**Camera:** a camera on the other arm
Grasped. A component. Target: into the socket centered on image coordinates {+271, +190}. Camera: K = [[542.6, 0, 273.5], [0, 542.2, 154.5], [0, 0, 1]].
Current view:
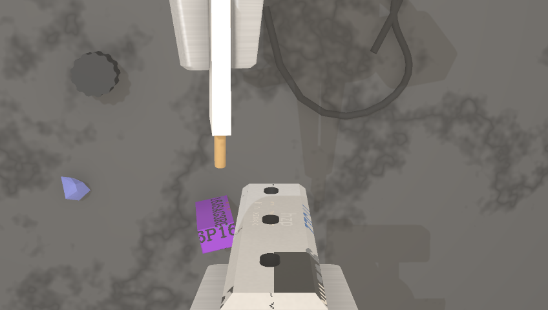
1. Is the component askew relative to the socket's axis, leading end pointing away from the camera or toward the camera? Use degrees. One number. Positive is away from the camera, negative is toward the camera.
8

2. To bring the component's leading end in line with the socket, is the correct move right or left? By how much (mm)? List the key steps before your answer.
Leading end at (220, 164), socket at (271, 190)
Gap along the axis ≈ 3.4 mm
Pushed straight in, it lands at (220, 176)
Its miss has a component of 50.5 px left
Scale that way ≈ 3.69 px/mm
Offset = 50.5 / 3.69 = 13.7 mm
=> right, 13.7 mm

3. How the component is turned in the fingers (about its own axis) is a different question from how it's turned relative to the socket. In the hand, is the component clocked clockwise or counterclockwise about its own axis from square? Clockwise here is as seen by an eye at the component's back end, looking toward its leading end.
clockwise

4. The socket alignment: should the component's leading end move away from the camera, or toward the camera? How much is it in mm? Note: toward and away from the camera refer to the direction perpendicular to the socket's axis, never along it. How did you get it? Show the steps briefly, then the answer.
Leading end at (220, 164), socket at (271, 190)
Gap along the axis ≈ 3.4 mm
Pushed straight in, it lands at (220, 176)
Its miss has a component of 15.1 px away from the camera
Scale that way ≈ 1.07 px/mm
Offset = 15.1 / 1.07 = 14.1 mm
=> toward, 14.1 mm

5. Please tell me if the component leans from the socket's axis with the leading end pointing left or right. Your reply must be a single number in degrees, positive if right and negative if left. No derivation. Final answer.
-1

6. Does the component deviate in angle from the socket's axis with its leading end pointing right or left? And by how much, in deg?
left, 1°
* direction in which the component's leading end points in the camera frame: [-0.03, 0.93, 0.37]
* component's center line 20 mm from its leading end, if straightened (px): (218, 94)
